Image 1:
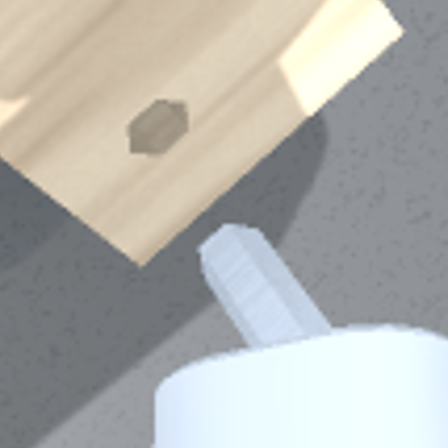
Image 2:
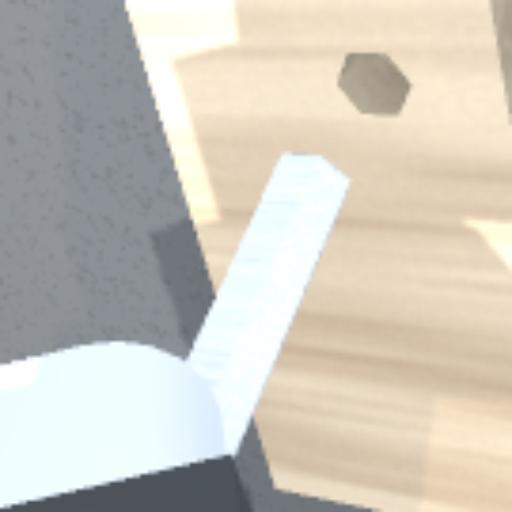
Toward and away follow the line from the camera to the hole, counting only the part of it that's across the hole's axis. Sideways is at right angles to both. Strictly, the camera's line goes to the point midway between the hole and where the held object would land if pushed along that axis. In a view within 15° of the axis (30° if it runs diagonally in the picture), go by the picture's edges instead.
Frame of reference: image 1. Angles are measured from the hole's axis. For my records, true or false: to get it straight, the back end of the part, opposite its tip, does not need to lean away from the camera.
False

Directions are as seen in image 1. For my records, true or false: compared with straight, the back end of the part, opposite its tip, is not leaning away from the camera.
True

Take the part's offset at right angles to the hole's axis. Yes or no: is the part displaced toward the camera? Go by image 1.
No

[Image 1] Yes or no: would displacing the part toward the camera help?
Yes

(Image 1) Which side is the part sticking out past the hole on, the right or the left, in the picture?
left

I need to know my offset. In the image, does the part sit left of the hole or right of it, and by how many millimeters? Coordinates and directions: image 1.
Left of it, 1.8 mm
